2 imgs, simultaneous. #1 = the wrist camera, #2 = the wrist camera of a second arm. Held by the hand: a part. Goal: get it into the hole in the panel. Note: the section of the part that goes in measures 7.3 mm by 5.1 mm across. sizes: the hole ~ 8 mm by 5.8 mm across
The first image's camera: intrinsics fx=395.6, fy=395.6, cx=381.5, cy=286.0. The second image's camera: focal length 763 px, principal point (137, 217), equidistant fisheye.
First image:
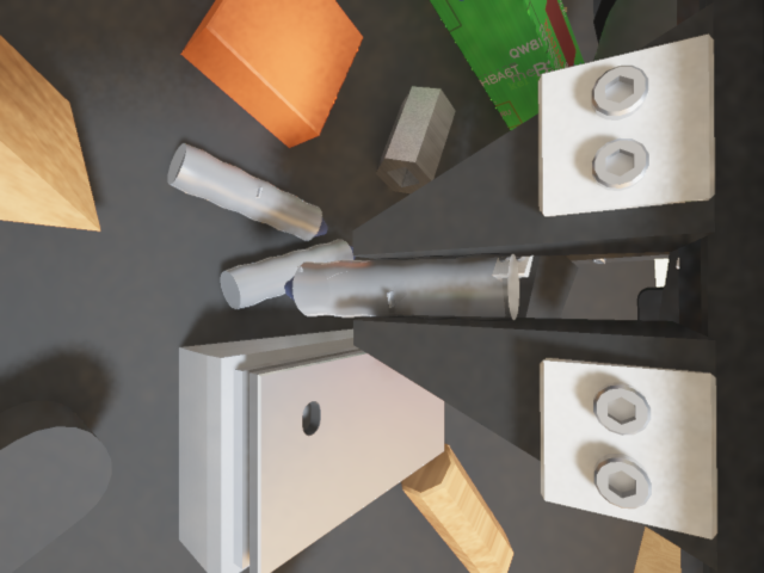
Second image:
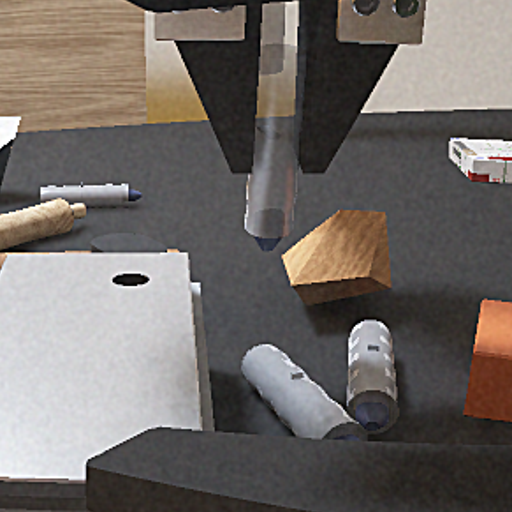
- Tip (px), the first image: (288, 288)
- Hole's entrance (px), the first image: (311, 418)
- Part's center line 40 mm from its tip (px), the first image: (466, 287)
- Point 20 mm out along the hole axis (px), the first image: (376, 437)
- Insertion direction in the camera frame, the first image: [-0.80, 0.00, 0.60]
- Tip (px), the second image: (267, 248)
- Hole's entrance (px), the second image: (130, 279)
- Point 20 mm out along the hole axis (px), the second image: (128, 194)
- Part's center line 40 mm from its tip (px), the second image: (278, 86)
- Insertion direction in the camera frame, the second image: [0.02, 0.93, 0.36]
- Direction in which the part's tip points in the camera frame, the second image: [0.02, 0.87, 0.49]
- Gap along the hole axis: 2.9 mm
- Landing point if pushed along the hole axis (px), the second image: (266, 260)
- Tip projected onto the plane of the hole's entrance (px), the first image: (279, 288)
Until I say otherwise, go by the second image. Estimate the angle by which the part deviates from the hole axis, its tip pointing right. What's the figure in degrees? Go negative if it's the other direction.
-1.0
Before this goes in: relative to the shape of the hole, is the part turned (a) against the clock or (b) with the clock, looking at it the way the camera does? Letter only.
a
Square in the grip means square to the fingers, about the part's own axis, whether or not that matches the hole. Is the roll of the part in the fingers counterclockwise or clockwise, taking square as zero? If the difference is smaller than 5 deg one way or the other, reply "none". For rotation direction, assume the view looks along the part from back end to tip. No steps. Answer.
Counterclockwise
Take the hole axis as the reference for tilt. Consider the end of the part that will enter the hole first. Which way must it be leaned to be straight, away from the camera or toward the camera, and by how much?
Toward the camera, 8.7°
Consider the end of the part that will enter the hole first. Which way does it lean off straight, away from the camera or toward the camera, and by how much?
Away from the camera, 8.7°
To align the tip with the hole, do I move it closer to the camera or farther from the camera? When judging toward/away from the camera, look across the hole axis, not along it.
Closer
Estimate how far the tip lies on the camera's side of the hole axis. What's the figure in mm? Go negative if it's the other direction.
-11.4
